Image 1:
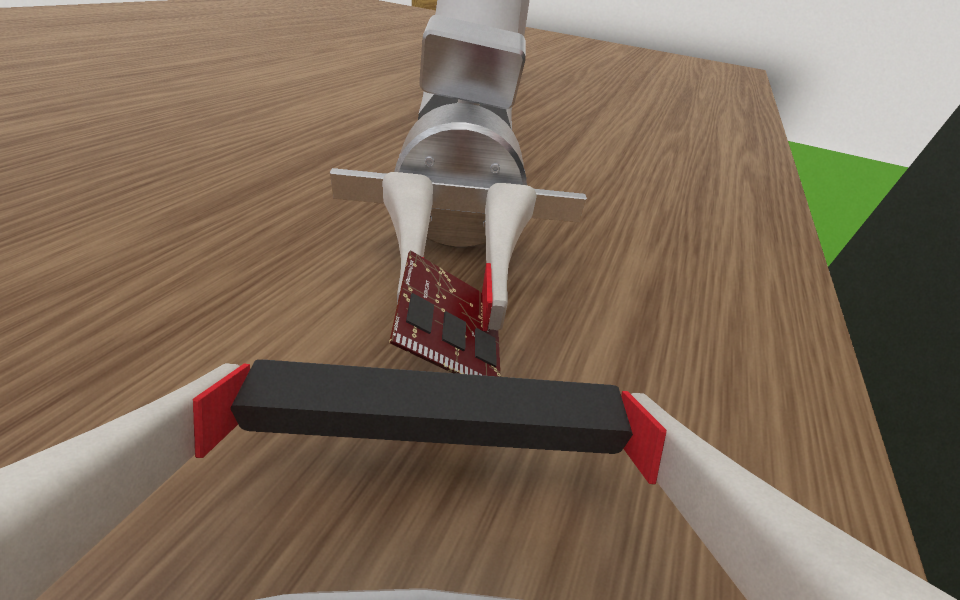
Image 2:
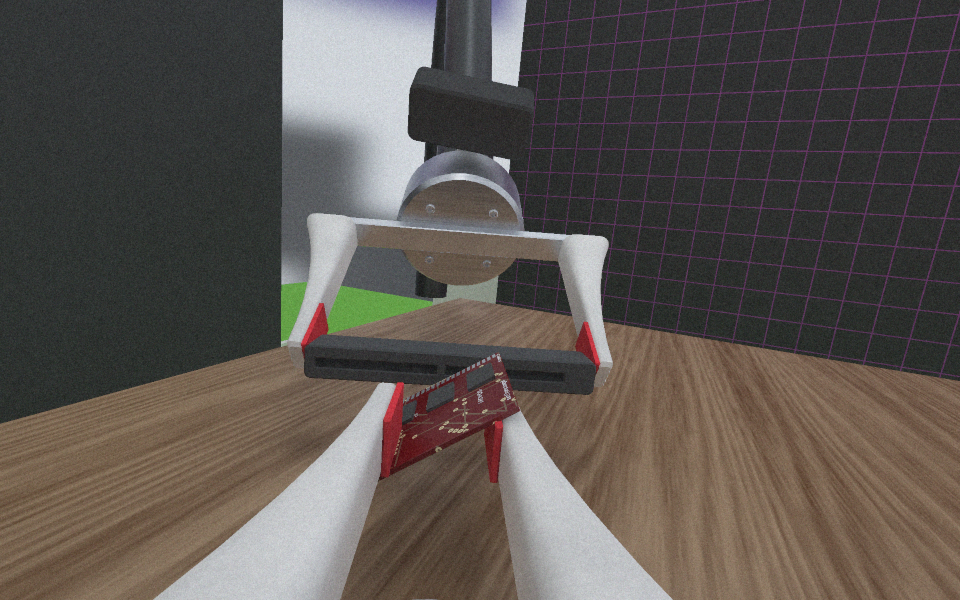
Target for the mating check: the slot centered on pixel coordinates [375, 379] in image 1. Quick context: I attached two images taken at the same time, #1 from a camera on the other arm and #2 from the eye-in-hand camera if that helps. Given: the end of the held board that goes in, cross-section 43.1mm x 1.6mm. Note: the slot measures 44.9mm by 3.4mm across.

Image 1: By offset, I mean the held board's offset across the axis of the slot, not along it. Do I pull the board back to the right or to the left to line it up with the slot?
left
